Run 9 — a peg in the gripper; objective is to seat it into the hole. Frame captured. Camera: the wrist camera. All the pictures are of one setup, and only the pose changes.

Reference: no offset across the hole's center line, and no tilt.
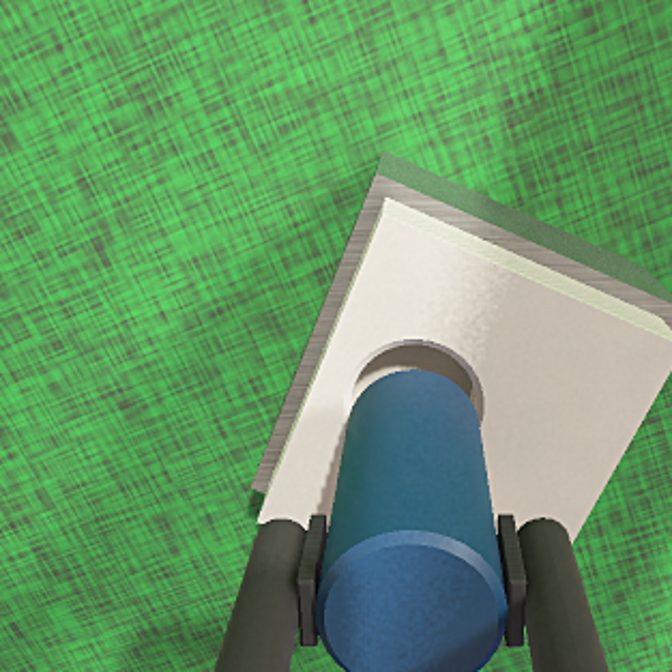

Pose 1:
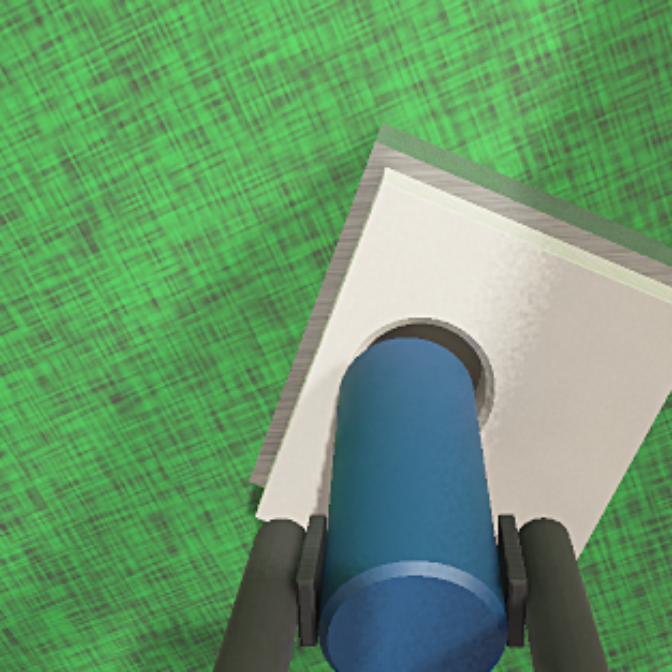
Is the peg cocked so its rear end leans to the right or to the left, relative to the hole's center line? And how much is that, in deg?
Right, 2°
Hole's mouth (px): [419, 391]
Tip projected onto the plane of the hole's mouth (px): [406, 391]

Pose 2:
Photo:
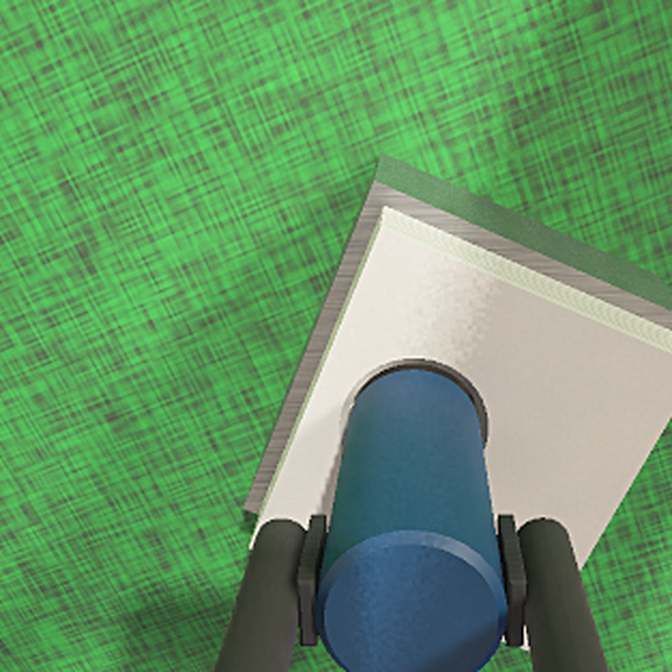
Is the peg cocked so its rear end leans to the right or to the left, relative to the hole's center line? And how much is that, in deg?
0°
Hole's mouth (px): [413, 429]
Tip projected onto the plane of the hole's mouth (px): [413, 429]
